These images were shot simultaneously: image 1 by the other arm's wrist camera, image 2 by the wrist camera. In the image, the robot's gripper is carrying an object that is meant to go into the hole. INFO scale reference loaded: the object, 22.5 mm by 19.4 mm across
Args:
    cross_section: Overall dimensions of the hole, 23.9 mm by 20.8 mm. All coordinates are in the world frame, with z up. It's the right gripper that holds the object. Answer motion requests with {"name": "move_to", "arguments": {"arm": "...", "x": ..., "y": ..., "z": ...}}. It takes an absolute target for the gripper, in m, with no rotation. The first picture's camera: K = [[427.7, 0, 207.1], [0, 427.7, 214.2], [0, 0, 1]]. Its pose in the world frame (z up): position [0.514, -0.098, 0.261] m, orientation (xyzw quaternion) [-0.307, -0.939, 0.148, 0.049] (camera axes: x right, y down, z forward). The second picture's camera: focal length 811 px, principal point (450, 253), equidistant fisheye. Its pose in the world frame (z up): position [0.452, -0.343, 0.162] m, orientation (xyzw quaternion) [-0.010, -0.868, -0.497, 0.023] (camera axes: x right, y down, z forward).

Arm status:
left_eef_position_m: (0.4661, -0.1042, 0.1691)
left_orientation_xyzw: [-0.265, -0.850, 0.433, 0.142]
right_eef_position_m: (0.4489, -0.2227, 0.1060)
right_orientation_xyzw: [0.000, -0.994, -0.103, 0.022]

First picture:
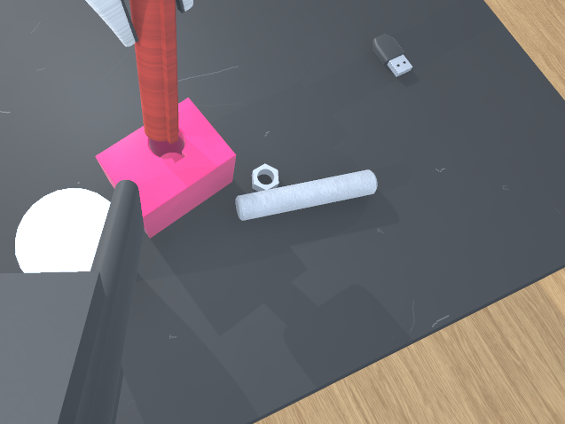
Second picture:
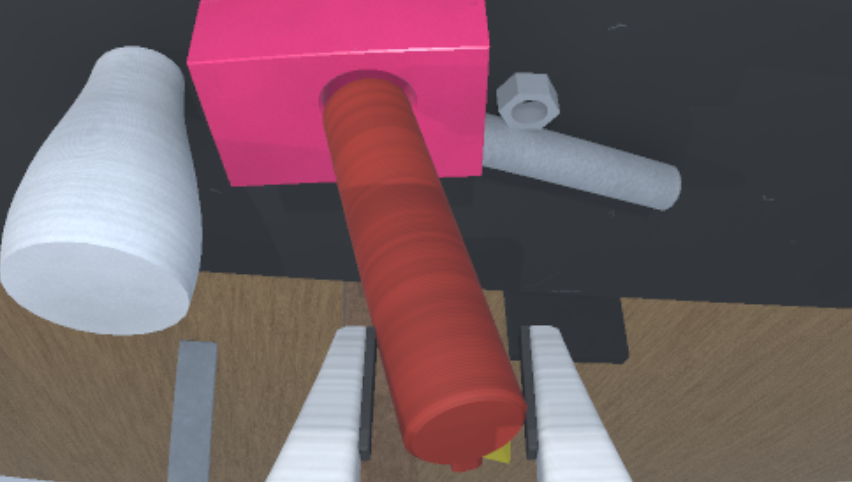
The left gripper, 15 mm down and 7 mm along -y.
{"name": "move_to", "arguments": {"arm": "left", "x": 0.4661, "y": -0.1112, "z": 0.1541}}
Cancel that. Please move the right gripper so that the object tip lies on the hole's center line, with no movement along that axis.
{"name": "move_to", "arguments": {"arm": "right", "x": 0.4489, "y": -0.2185, "z": 0.1060}}
